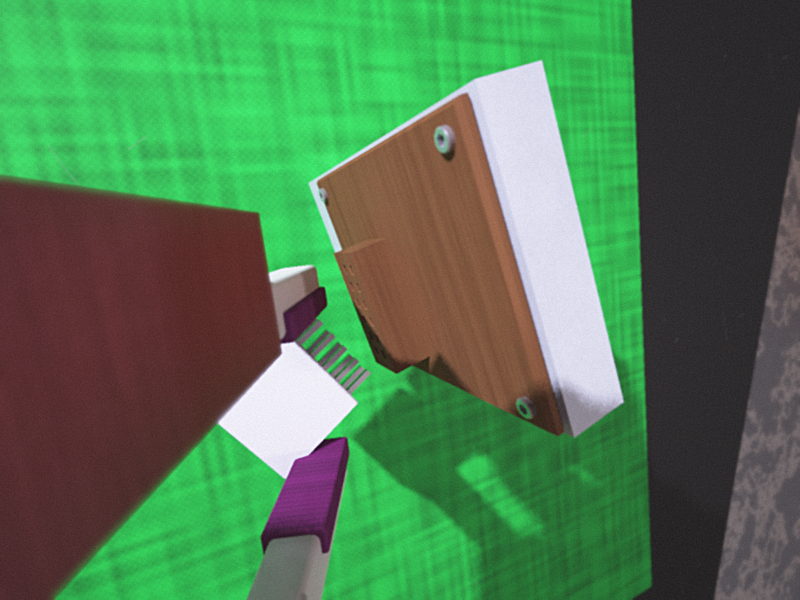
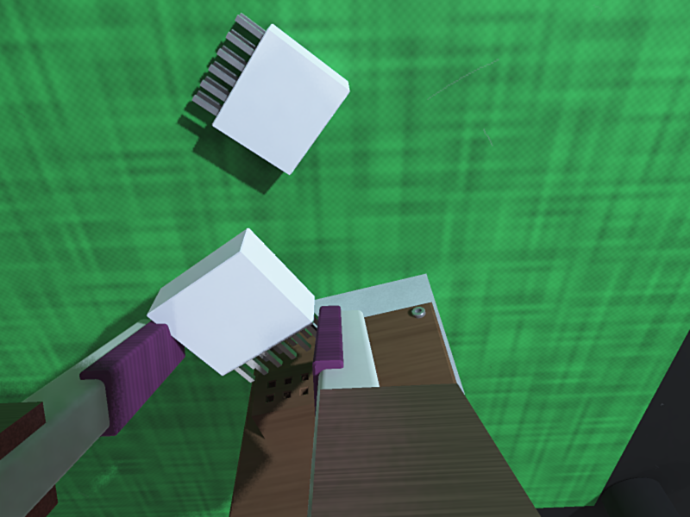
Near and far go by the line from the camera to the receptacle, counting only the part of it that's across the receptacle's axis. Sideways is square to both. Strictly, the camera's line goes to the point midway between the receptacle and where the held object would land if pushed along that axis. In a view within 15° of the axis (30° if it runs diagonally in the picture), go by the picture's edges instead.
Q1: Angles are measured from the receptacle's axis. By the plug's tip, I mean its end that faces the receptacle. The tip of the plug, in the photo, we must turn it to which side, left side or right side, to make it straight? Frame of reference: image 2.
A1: left

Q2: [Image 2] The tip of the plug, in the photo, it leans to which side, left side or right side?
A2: right

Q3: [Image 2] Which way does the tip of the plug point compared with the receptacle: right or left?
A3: Right

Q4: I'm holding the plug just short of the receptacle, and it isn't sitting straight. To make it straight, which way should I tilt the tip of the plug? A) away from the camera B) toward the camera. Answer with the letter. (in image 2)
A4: A

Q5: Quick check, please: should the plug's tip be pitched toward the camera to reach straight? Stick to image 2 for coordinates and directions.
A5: No

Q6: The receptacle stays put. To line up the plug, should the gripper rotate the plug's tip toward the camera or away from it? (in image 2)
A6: Rotate the tip 9° away from the camera.

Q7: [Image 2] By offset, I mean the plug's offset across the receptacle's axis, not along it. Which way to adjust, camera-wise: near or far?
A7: Near.

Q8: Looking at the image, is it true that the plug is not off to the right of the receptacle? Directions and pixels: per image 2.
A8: Yes

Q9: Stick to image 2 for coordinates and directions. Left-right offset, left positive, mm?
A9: 3 mm
